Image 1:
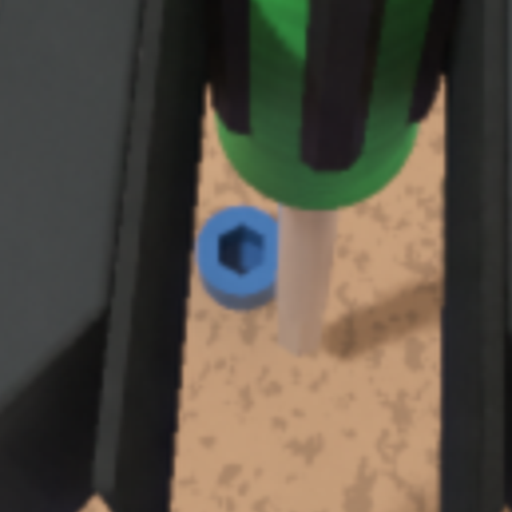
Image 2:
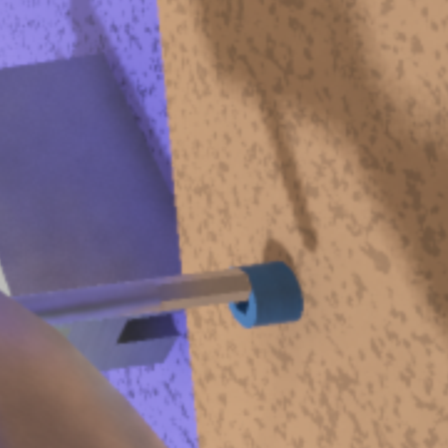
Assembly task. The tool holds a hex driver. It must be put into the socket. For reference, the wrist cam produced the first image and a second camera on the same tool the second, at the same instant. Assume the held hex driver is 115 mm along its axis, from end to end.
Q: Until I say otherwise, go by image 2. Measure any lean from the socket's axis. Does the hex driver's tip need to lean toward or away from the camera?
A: It needs to lean away from the camera.
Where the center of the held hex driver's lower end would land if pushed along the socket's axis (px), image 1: (298, 342)
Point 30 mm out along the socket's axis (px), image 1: (236, 124)
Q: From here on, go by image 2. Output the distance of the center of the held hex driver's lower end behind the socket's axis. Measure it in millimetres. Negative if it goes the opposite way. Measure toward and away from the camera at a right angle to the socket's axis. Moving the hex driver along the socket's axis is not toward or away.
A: -8.4
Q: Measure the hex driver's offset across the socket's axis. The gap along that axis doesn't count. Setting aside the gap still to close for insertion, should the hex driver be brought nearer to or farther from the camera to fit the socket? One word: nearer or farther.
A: farther
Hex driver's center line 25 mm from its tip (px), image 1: (307, 233)
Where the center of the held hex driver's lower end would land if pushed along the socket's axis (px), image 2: (270, 280)
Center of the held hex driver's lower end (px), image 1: (299, 333)
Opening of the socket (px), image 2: (239, 297)
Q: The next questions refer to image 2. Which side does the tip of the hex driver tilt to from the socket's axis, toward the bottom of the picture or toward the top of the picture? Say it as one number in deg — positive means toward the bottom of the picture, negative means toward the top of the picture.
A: 1
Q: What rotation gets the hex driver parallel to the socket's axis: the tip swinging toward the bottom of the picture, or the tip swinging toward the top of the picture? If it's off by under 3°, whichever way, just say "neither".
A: neither
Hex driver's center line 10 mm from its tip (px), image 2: (153, 295)
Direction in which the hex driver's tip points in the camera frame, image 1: [-0.02, 0.49, 0.87]
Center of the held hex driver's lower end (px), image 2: (244, 283)
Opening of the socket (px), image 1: (241, 249)
